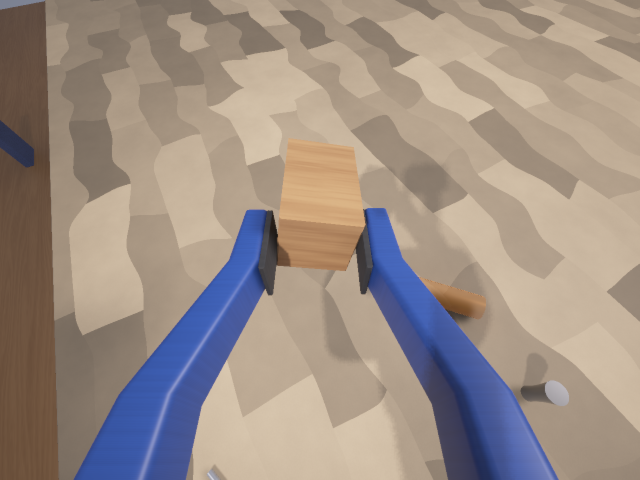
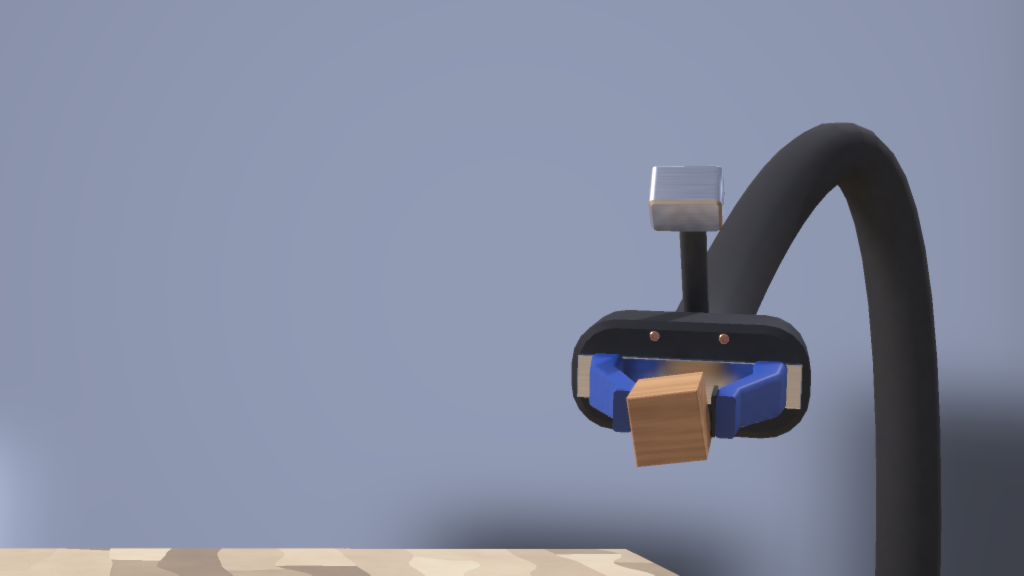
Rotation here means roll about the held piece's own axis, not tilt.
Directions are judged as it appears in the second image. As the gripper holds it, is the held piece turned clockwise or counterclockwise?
counterclockwise
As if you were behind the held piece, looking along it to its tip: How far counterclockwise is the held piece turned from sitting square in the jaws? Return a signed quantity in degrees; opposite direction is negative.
-10
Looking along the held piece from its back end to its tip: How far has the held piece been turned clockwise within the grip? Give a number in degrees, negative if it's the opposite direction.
10
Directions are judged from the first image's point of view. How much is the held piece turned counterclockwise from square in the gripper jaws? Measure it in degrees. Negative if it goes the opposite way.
-10
